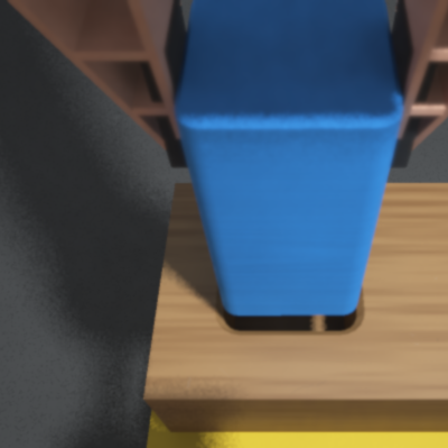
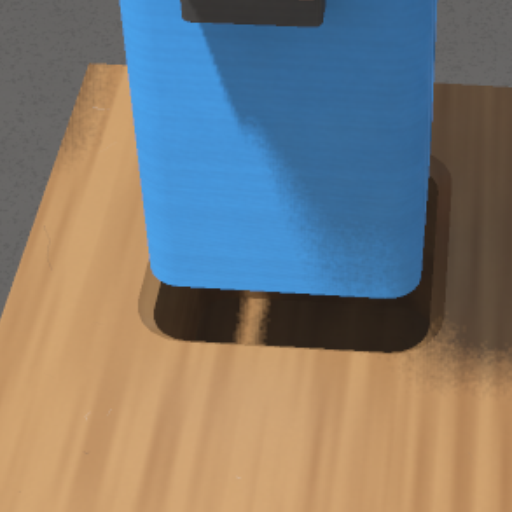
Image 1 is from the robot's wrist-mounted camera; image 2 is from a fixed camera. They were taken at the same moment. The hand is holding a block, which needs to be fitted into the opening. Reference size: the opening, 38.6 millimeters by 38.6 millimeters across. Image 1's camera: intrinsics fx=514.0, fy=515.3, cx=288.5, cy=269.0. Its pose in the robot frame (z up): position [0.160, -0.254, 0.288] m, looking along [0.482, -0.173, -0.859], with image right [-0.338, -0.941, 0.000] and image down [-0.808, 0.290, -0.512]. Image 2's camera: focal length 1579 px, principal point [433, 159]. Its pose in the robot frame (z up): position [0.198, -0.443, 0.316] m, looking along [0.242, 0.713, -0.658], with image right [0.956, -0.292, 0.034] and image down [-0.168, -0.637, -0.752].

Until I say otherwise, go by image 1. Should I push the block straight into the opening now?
Yes. It's lined up and straight, so push it straight in.
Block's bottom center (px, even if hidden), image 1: [290, 258]
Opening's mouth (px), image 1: [289, 269]
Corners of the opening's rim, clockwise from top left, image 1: [229, 216], [350, 216], [358, 328], [221, 328]
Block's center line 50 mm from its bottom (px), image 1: [289, 128]
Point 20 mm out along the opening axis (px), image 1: [290, 230]
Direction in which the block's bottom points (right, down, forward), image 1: [0.01, 0.51, 0.86]
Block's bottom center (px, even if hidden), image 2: [297, 204]
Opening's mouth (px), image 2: [302, 238]
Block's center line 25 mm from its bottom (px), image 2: [293, 65]
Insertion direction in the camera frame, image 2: [-0.03, 0.75, 0.66]
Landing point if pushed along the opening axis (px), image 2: [298, 238]
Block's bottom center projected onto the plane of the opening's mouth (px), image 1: [290, 270]
